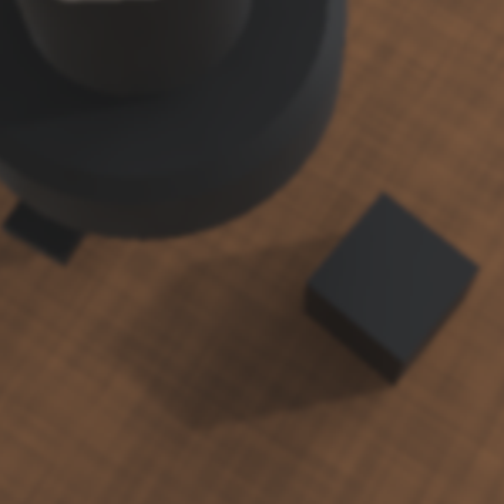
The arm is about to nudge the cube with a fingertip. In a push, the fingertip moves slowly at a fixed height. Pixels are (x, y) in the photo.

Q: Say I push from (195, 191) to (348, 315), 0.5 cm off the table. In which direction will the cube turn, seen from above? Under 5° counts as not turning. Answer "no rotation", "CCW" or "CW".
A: CCW
